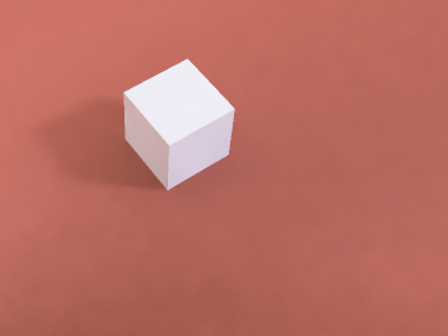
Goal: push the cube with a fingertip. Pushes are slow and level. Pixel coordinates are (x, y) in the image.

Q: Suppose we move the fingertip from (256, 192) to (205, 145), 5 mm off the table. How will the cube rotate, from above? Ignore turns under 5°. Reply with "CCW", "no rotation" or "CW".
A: CCW
